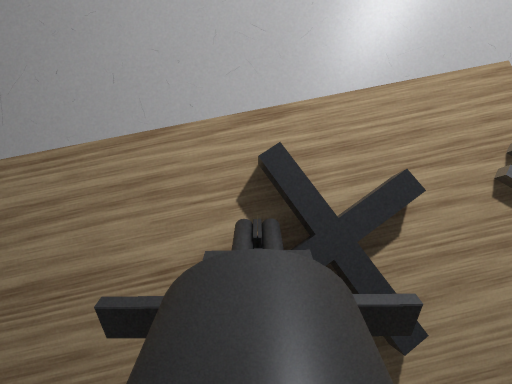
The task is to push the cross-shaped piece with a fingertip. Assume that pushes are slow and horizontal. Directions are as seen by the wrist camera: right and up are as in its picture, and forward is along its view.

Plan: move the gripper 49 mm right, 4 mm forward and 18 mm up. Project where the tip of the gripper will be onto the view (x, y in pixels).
[330, 203]

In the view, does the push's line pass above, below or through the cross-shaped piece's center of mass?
Above it

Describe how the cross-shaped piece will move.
It slides, and turns clockwise by about 20° (seen from above).

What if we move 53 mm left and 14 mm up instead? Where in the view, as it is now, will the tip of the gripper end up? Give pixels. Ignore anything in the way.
[175, 210]

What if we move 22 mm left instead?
[223, 232]

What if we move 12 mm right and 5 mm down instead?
[275, 240]
